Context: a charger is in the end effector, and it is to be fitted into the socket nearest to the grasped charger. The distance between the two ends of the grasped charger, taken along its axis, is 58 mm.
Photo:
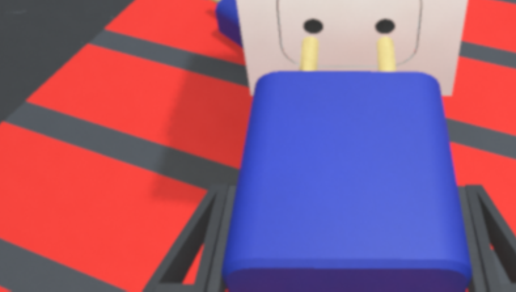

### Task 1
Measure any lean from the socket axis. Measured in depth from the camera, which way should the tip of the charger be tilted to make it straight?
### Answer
Away from the camera

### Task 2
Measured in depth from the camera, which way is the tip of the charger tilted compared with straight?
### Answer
Toward the camera

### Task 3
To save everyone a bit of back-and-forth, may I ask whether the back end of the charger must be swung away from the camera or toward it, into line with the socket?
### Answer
Toward
